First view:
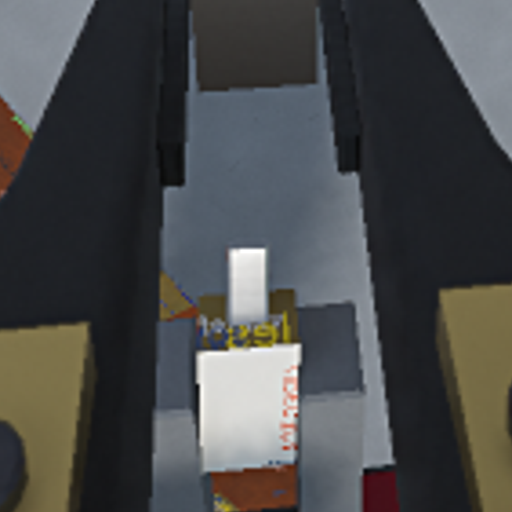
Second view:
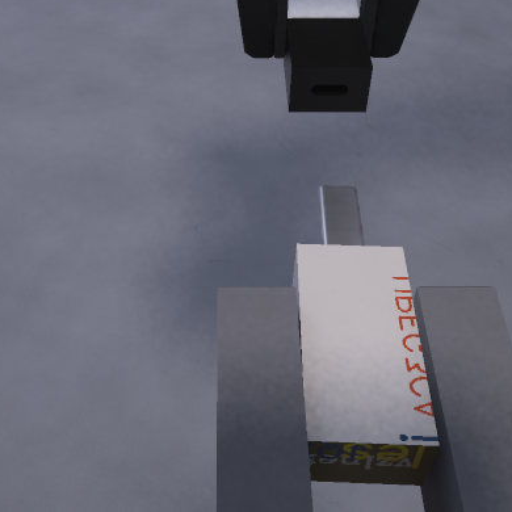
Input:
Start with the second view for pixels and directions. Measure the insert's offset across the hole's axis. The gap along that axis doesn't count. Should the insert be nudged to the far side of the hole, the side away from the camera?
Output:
Yes

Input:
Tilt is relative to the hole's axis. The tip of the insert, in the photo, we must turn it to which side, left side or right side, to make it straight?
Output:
left

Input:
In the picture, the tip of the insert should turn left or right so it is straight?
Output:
left

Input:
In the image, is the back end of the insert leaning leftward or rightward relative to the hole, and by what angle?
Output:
Leftward, 2°

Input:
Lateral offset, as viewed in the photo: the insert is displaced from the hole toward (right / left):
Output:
Left

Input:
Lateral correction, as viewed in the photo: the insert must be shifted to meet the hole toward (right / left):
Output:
Right
